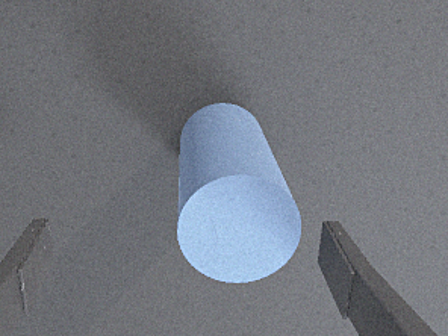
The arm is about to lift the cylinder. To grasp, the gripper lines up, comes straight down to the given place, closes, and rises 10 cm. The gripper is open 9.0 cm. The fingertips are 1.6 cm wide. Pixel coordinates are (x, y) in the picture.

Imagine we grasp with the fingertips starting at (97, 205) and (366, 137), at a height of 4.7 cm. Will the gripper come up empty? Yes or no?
No
